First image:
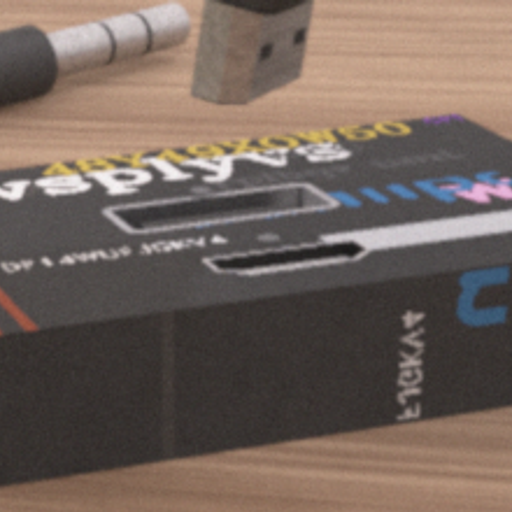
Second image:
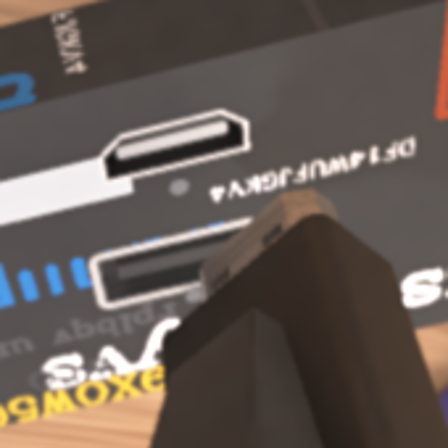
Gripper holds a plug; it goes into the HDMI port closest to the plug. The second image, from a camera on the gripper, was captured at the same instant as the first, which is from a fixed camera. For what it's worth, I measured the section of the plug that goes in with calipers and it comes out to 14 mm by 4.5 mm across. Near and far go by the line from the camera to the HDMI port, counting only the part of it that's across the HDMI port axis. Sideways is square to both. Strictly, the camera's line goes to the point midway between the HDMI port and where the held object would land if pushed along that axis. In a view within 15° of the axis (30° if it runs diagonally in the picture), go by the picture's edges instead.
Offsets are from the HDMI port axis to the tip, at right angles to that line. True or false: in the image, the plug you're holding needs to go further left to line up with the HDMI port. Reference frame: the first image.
False
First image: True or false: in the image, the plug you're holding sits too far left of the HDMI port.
True
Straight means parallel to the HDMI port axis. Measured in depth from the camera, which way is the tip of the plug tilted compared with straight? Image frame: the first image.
Away from the camera
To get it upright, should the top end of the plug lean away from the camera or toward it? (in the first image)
away
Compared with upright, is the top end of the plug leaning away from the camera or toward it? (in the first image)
toward
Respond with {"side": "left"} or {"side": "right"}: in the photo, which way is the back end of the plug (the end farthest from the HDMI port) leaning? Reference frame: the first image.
{"side": "right"}
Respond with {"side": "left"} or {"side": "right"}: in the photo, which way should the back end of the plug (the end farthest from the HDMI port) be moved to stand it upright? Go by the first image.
{"side": "left"}
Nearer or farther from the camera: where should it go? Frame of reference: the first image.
farther
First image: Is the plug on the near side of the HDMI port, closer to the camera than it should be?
Yes
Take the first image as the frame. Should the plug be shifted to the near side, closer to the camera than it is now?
No
